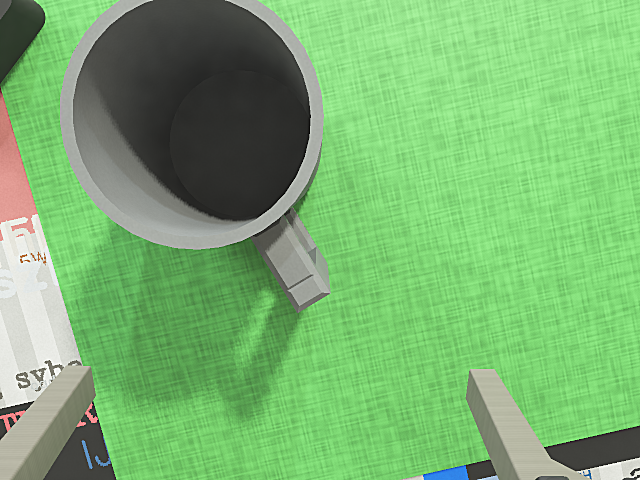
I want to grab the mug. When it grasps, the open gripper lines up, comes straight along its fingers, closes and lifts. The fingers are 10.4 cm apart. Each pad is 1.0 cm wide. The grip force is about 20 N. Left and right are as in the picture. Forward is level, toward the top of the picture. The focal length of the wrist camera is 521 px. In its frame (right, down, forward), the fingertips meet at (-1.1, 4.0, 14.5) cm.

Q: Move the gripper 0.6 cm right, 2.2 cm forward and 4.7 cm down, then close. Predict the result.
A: It's held firmly, and lifts cleanly.

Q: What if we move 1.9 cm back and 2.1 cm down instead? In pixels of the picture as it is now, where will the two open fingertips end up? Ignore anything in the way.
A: (124, 413) and (447, 415)

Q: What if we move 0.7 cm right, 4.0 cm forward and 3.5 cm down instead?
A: (152, 228) and (461, 231)

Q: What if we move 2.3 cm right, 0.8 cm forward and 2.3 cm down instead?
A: (196, 331) and (520, 333)

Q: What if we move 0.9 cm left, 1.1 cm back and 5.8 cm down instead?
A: (136, 352) and (402, 355)
